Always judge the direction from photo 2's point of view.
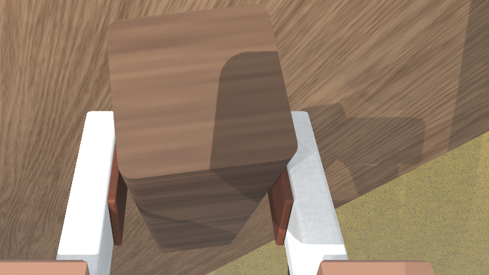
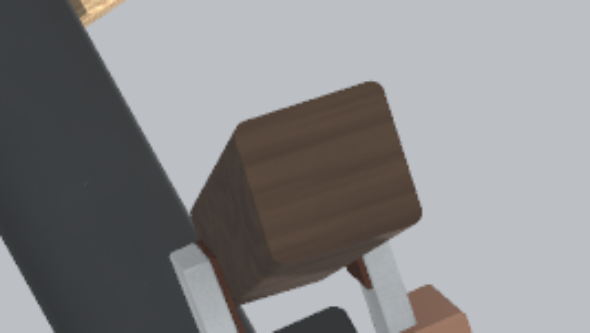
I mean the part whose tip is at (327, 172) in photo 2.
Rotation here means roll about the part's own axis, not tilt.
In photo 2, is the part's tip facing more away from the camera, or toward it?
Toward
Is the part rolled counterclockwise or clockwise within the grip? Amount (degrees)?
7° clockwise
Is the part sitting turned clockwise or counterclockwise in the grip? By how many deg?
7° clockwise
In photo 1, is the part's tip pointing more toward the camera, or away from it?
Away
